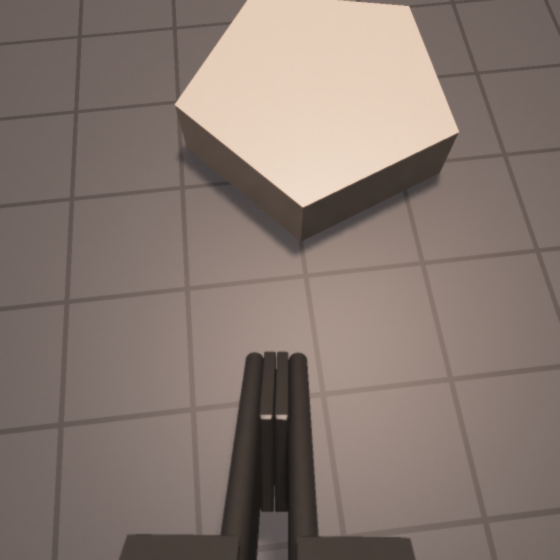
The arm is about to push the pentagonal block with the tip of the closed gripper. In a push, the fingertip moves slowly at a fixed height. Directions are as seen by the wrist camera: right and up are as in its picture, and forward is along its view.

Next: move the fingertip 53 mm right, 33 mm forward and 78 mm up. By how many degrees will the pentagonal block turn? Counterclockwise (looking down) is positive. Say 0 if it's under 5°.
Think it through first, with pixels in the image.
The push goes from [276, 394] to [464, 92].
In the image, it goes mostly up.
The center of mass is at [317, 105].
The push's line passes right of the center of mass.
Pushing up, right of the center of mass, turns it counterclockwise.
Answer: 25
